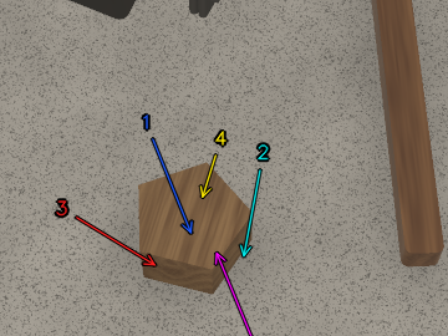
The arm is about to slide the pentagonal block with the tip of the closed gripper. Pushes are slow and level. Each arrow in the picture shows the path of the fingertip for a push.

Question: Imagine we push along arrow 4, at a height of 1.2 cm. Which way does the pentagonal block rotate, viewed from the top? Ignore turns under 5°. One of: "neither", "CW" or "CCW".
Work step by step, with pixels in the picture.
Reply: The push goes from (215, 155) to (202, 196).
In the picture, it goes mostly down.
The center of mass is at (190, 229). Projected to the push's height, it's at (191, 234).
The push's line passes through the center of mass.
Pushing down, through the center of mass, slides it with almost no turn.
Answer: neither
